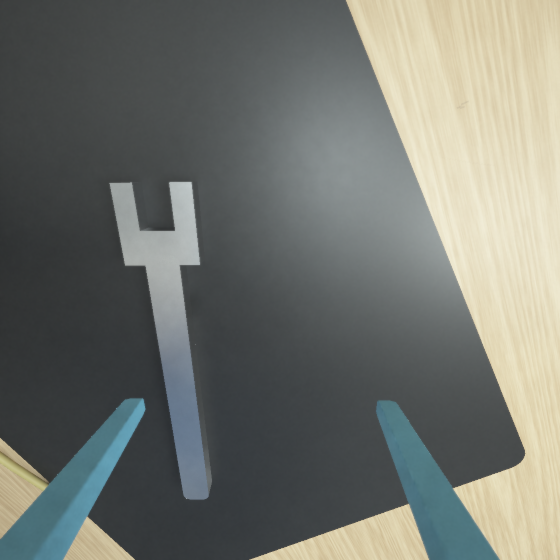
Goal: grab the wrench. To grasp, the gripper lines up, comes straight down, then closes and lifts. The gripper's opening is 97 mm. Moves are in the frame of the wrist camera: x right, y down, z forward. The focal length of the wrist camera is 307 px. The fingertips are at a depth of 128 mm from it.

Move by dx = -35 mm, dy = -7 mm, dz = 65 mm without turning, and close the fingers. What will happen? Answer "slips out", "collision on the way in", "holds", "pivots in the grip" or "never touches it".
holds
